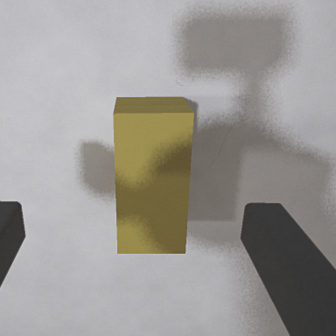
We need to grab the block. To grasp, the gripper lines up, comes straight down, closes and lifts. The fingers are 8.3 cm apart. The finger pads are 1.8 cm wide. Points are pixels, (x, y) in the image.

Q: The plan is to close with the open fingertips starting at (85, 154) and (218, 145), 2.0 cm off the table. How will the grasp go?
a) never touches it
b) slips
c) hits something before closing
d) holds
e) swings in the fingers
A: d
